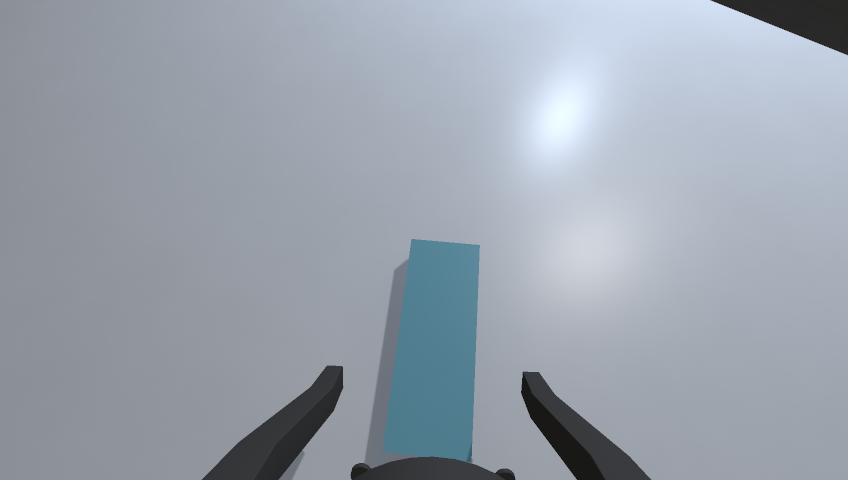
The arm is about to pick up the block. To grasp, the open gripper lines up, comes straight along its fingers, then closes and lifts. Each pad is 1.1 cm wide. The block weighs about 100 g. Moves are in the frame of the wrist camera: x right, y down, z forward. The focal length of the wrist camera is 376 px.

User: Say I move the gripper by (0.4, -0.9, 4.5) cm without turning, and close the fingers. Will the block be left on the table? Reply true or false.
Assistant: false

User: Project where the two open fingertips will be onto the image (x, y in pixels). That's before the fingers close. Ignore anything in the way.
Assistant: (366, 332) and (507, 336)
